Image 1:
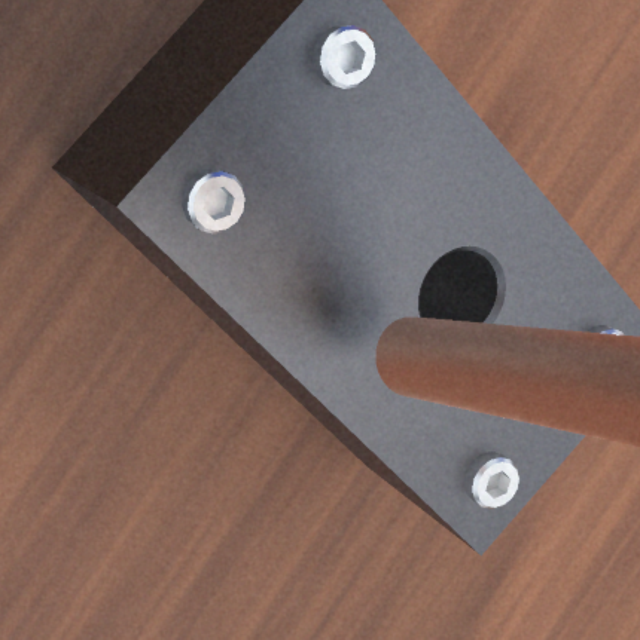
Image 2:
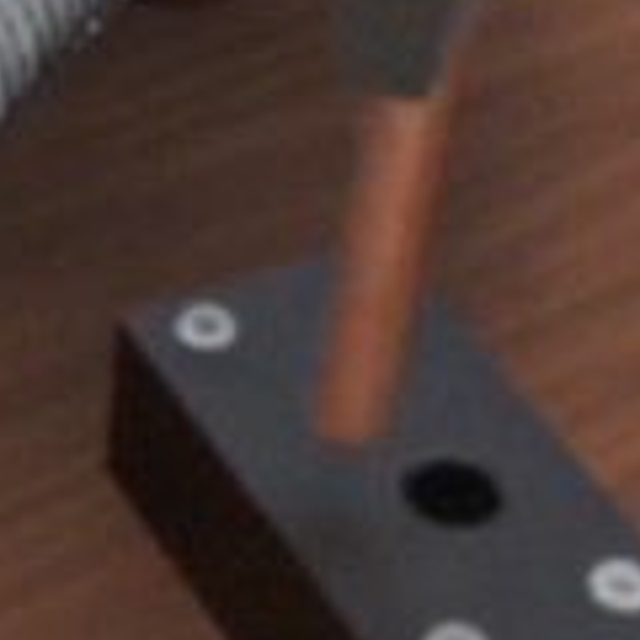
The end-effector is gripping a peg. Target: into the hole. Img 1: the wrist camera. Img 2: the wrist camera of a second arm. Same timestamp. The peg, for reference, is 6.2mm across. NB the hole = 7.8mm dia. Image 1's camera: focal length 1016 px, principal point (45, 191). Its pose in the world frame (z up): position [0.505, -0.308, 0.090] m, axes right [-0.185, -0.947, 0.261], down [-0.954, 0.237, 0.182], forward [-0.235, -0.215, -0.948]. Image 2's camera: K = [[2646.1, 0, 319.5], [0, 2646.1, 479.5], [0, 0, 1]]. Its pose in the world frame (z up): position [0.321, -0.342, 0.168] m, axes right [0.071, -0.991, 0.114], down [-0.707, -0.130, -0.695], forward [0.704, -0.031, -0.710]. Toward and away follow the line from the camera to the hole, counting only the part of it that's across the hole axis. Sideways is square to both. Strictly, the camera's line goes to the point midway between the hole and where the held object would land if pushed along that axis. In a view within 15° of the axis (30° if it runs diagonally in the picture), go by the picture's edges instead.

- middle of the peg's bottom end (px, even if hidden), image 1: (407, 356)
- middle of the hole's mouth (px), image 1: (462, 295)
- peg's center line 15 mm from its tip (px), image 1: (546, 377)
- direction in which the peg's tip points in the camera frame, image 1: [-0.25, 0.07, 0.97]
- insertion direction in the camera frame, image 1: [-0.26, -0.18, 0.95]
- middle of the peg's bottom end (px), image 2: (342, 424)
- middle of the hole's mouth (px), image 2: (453, 489)
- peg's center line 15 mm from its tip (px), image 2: (377, 254)
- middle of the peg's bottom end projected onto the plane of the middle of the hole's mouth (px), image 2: (333, 479)
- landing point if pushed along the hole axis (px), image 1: (364, 331)

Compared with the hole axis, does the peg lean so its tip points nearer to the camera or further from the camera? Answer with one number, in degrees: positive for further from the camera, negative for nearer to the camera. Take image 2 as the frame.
-14.4

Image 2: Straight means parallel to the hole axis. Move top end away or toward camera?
toward

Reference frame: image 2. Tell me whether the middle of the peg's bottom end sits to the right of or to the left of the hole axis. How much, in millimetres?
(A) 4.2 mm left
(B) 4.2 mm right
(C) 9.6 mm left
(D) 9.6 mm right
C

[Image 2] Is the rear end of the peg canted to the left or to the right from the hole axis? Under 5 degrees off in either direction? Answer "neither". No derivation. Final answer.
neither

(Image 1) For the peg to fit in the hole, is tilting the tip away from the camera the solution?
No

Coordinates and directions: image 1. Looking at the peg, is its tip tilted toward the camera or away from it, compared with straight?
away

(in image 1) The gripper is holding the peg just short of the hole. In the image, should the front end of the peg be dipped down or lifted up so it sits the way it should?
up

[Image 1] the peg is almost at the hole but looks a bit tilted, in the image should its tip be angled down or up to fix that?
its tip should be angled up.
